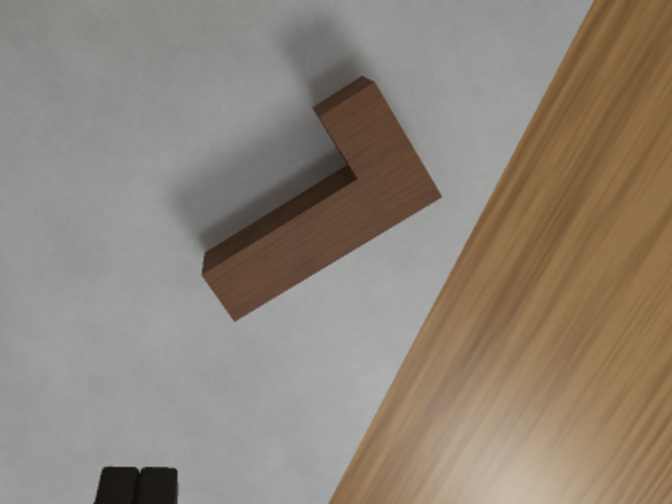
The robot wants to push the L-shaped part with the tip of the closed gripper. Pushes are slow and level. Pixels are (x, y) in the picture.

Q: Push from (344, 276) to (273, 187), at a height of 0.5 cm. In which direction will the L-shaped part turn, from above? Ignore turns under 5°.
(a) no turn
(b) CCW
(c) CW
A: c

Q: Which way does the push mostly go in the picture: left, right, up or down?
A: up
